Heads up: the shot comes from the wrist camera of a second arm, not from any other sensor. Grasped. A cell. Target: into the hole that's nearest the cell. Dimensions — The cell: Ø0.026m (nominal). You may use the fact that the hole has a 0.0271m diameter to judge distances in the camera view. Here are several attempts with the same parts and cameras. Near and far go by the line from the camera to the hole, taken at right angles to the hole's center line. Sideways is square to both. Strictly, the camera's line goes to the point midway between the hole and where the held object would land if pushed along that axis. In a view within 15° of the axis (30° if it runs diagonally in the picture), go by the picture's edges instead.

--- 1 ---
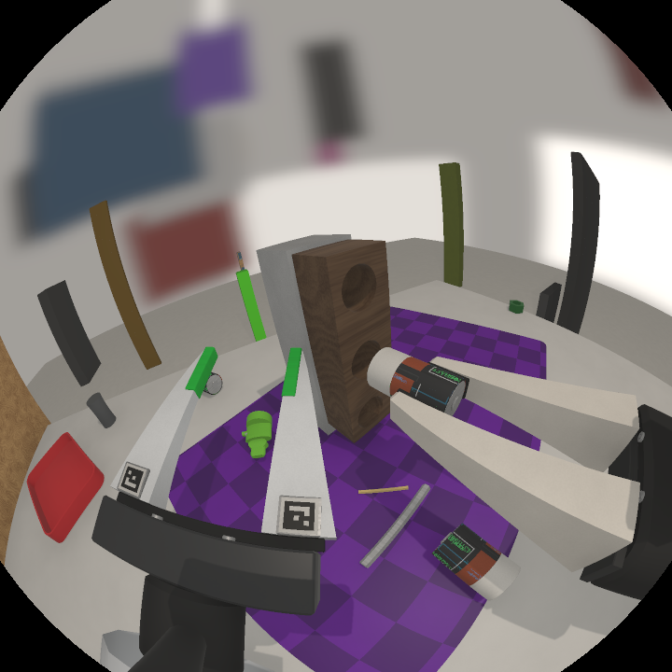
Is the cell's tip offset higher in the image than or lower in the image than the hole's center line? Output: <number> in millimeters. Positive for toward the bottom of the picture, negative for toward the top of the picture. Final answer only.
0.0
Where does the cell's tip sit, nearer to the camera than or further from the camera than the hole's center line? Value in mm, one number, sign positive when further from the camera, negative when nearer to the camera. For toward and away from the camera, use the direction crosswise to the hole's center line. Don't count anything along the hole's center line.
0.0
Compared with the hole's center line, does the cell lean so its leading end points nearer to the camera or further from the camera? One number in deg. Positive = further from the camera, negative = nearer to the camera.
0
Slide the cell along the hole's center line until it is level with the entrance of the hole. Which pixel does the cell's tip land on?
[367, 360]

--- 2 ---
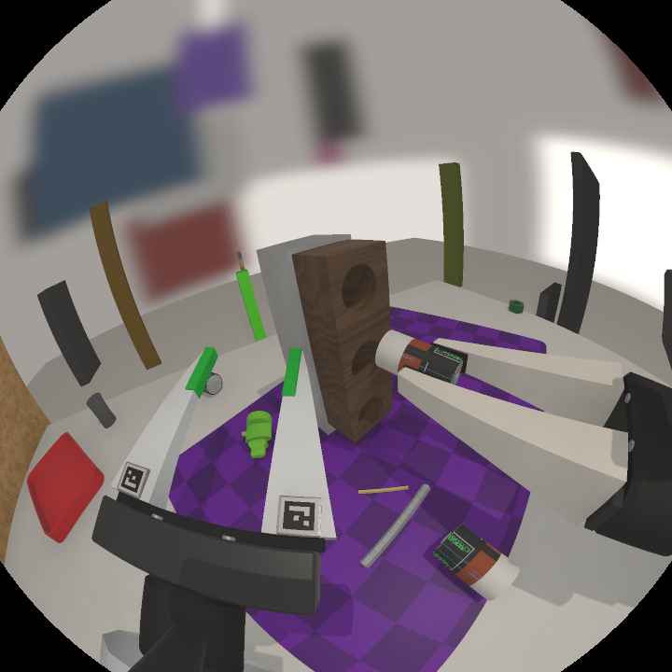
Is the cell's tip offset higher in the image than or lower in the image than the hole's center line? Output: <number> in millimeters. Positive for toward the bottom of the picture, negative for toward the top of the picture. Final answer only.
-12.1
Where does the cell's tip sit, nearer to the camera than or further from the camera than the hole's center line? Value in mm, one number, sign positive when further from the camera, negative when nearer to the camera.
11.0
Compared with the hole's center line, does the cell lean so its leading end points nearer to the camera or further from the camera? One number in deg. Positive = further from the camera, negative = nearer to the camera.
-9
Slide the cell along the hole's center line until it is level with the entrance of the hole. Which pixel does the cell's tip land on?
[383, 347]

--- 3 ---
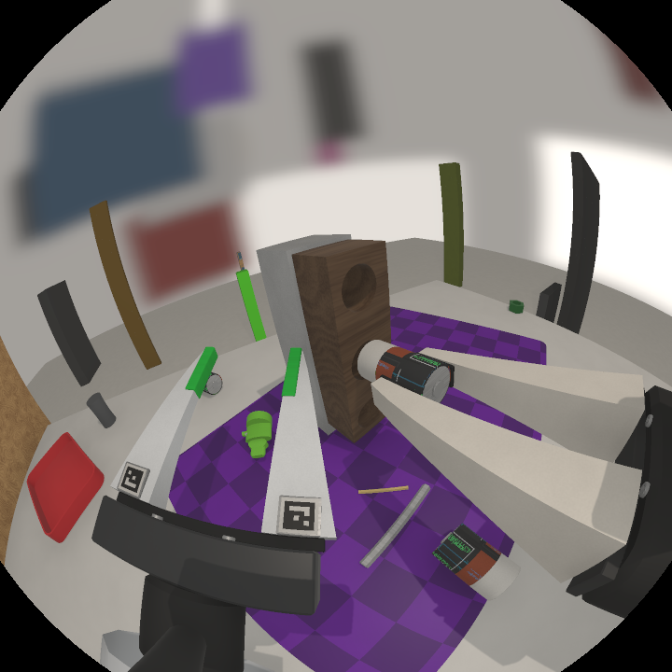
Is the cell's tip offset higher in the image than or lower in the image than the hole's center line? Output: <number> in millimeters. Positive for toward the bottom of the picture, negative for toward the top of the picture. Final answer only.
-2.2
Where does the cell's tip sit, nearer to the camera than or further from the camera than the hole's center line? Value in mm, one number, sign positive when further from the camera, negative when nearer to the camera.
2.4
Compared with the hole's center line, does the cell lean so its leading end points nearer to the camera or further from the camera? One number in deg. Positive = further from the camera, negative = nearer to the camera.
10
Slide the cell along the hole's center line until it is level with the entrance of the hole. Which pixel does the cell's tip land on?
[370, 358]
